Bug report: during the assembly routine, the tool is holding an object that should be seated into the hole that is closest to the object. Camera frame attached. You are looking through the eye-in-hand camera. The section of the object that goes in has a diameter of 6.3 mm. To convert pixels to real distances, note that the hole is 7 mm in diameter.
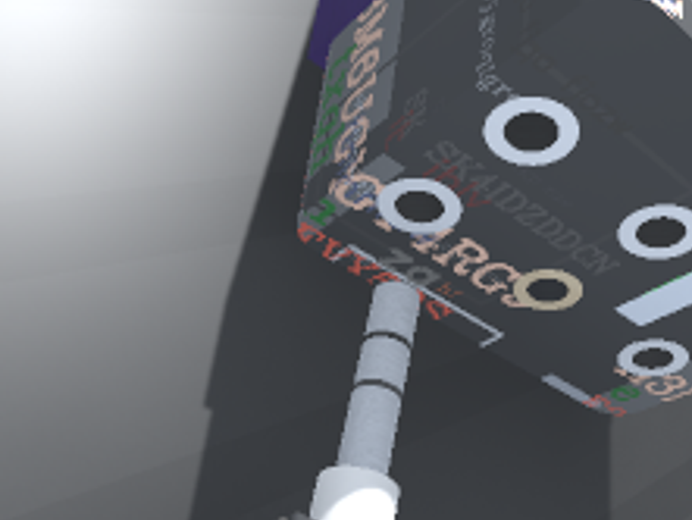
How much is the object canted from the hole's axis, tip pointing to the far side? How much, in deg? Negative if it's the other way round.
+2.7
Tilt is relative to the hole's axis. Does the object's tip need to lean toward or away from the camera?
It needs to lean toward the camera.
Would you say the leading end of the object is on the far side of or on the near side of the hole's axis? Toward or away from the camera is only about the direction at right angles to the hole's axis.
Far side
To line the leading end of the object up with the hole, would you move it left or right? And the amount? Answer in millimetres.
Right, 2 mm
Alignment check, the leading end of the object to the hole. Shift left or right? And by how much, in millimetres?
Right, 2 mm
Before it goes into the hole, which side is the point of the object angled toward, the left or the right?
It's angled toward the right.
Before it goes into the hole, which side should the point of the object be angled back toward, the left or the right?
It should be angled back toward the left.
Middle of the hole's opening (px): (419, 206)
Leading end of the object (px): (398, 290)
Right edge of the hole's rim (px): (444, 210)
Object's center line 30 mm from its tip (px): (358, 485)
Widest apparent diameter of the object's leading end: 32 px
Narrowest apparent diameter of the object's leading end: 20 px
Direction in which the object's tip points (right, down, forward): [0.14, -0.86, 0.49]
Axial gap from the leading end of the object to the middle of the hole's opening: 13 mm
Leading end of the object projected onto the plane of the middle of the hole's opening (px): (407, 217)
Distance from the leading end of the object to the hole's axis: 3 mm
